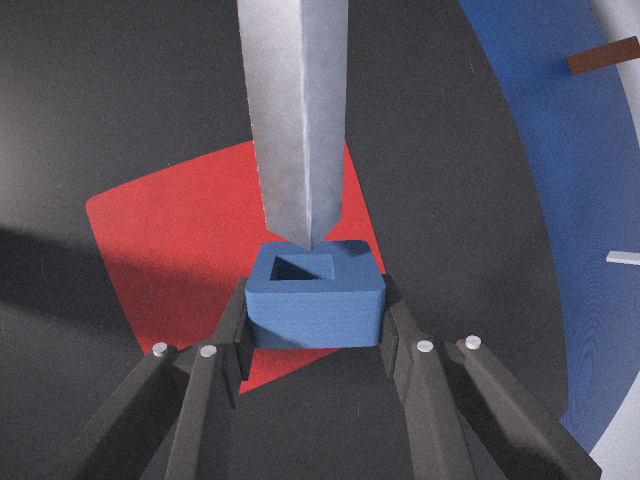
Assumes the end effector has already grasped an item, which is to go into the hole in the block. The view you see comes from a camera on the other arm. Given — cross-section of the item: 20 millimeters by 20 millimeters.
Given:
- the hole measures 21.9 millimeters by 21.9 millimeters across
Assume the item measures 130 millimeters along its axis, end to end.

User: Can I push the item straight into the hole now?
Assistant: No. Tilt the item's tail end 26.4° further from the camera, pivoting on its tip. Roll it 35.3° anticlockwise, as seen from its tail end. Shift the item 1.0 mm to the left and 3.9 mm nearer to the camera. Then guide it straight in.

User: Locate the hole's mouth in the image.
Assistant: (302, 266)

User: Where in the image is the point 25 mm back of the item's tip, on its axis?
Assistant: (301, 164)

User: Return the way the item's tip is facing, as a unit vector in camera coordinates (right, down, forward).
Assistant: [0.01, 0.69, 0.73]

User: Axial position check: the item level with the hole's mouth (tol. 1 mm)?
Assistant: No

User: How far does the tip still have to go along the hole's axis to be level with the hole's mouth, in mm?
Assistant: 15.2 mm

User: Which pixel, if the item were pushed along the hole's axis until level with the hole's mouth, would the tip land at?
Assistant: (305, 261)

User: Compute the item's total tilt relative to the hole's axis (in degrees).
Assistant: 26.4
